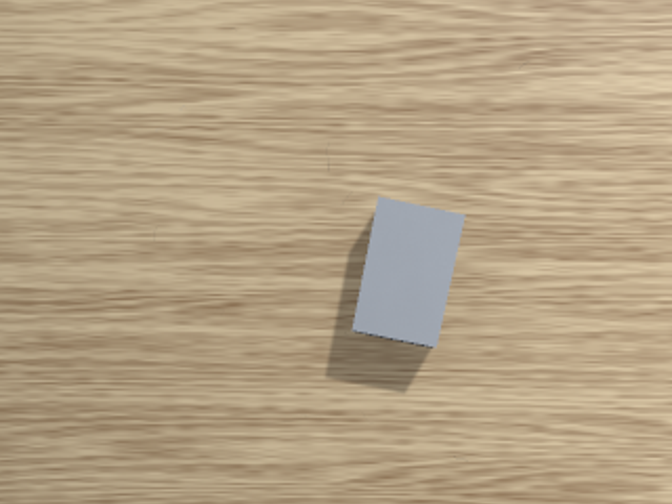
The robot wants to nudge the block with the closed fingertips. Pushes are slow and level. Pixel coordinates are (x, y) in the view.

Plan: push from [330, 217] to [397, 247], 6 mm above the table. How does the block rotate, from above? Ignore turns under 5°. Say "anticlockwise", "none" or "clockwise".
clockwise
